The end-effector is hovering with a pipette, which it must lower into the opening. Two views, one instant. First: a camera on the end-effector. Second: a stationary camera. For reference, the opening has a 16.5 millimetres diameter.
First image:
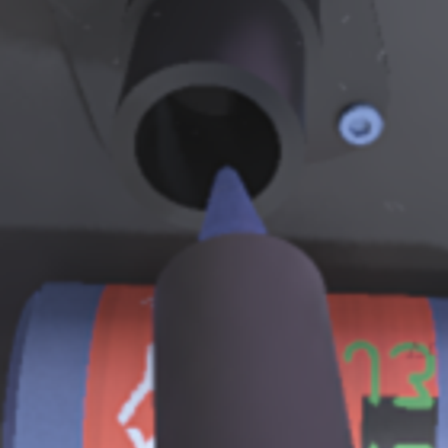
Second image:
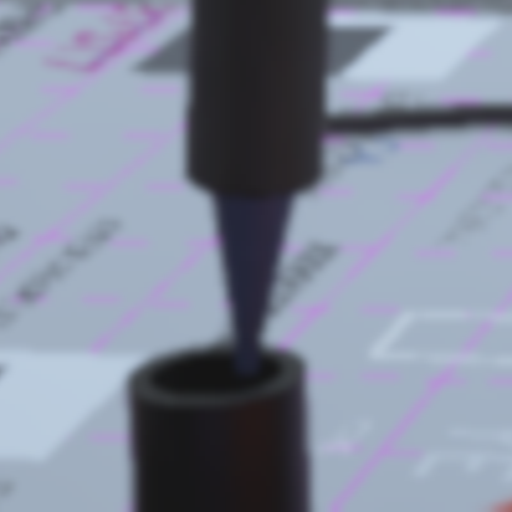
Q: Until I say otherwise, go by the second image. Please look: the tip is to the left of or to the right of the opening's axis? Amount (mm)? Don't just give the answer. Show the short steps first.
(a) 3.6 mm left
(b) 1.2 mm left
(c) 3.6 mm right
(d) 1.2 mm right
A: Tip at (246, 372), opening at (216, 373)
Gap along the axis ≈ 0.3 mm
Pushed straight in, it lands at (246, 374)
Its miss has a component of 30.2 px to the right
Scale that way ≈ 8.38 px/mm
Offset = 30.2 / 8.38 = 3.6 mm
Answer: c
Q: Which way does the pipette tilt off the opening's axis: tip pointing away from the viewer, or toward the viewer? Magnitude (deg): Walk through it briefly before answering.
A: If it were straight, the pipette would be seen about 71° from end-on
It's seen about 74° from end-on
Its tail end leans 74 - 71 = 3° away from the viewer, so its tip points toward the viewer
Answer: Toward, 3°
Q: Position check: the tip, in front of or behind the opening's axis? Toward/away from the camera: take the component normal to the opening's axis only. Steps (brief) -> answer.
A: The second image: tip at (246, 372), opening at (216, 373)
The first image: tip at (226, 176), opening at (207, 150)
Let g be the gap along the axis, d the offset away from the second image's camera, and s the offset to the right in the second image
s ≈ 3.6 mm
In the second image it looks -0.2 mm out along the axis: 0.94 g + 0.33 d = -0.2
In the first image it looks 2.7 mm out along the axis: 0.51 g - 0.75 d + 0.41 s = 2.7
Solving: g = 0.3 mm, d = -1.4 mm
Answer: In front
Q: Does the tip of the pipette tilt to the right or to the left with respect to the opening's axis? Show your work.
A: Tip at (246, 372)
30 mm back along its center line: (256, 125)
If it were straight, that would be at (235, 129)
The difference has a component of 21.0 px to the right
At about 8.4 px/mm, that's 21.0 / 8.4 = 2.5 mm
Its tail end leans asin(2.5 / 30) = 5° that way, so its tip points to the left
Answer: Left
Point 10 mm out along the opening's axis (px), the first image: (201, 198)
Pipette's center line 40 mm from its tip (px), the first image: (250, 414)
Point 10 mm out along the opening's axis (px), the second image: (212, 292)
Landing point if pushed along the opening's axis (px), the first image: (226, 175)
